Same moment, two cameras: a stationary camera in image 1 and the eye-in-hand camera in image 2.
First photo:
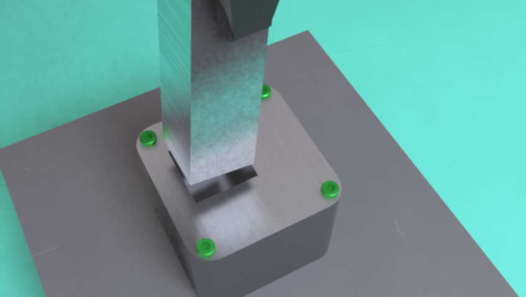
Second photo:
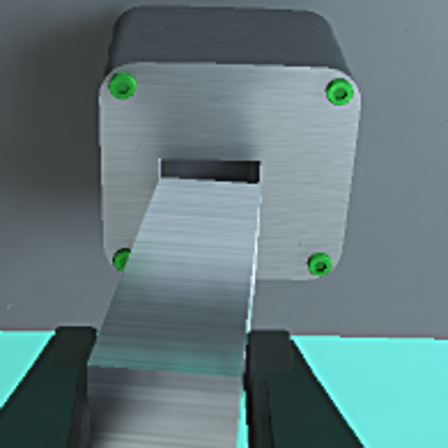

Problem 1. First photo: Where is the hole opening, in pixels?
[212, 163]
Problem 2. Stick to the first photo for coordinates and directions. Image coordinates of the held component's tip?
[207, 150]
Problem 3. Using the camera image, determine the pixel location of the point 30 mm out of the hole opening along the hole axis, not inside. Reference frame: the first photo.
[207, 112]
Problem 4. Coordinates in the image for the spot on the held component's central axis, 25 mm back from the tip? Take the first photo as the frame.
[209, 97]
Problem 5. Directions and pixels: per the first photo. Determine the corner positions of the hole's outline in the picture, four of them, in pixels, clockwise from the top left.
[167, 151], [227, 126], [258, 175], [195, 203]
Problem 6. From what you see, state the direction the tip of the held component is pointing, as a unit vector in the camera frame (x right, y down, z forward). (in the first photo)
[-0.08, 0.69, 0.72]
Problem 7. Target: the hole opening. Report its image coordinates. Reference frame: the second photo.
[207, 204]
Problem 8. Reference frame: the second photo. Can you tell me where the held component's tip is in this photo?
[208, 227]
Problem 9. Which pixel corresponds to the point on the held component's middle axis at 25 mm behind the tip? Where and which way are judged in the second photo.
[198, 271]
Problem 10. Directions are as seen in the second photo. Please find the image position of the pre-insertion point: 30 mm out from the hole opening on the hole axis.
[210, 271]
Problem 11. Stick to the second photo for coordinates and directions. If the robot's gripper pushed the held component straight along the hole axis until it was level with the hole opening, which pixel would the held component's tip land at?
[207, 208]
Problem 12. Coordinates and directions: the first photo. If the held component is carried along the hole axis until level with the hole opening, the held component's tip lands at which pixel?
[209, 164]
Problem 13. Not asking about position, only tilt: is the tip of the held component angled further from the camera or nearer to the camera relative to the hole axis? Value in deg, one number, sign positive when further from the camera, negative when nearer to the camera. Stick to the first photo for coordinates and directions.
-9
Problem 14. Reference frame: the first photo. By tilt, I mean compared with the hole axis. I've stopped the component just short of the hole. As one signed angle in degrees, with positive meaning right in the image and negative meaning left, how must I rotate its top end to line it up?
-6°
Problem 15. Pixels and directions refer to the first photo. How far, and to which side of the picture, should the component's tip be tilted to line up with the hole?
6° to the right
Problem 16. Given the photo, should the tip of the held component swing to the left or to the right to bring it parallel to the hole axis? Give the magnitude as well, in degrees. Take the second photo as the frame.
6° left
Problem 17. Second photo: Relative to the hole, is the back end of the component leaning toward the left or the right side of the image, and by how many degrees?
Toward the left side, 6 degrees
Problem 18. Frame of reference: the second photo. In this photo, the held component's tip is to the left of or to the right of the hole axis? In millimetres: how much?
0.1 mm left
